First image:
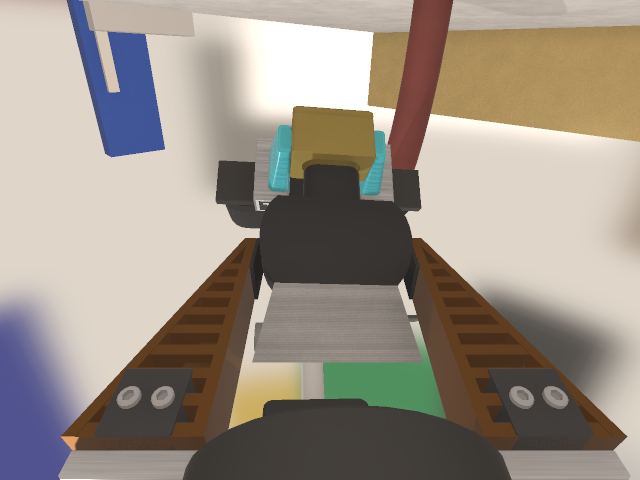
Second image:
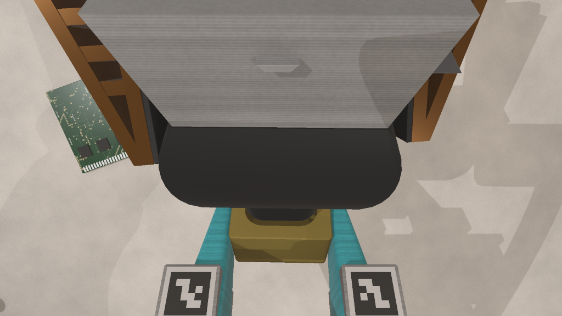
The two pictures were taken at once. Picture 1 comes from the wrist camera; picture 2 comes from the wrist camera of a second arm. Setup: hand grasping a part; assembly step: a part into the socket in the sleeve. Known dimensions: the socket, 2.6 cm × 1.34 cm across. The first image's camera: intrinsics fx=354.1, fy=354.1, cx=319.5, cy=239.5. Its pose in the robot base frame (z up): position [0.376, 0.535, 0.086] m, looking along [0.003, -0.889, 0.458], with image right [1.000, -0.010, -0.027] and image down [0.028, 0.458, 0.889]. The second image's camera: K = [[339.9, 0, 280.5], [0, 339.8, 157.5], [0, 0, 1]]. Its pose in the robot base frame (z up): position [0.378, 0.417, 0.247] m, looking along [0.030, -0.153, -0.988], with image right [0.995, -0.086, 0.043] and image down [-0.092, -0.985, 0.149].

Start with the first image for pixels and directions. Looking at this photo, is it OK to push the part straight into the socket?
Yes. It's lined up and straight, so push it straight in.

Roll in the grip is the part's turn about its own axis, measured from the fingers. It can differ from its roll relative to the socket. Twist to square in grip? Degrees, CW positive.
-7.0°

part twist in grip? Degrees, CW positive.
+7.0°
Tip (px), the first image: (331, 171)
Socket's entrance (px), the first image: (331, 168)
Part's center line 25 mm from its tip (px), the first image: (332, 224)
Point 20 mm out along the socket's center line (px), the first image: (331, 209)
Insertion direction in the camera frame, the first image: [-0.01, -0.95, 0.32]
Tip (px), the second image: (281, 206)
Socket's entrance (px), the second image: (281, 208)
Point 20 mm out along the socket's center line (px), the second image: (281, 177)
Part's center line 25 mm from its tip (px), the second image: (280, 164)
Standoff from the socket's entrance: 1.9 mm
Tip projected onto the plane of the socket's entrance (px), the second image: (281, 208)
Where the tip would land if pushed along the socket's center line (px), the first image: (331, 168)
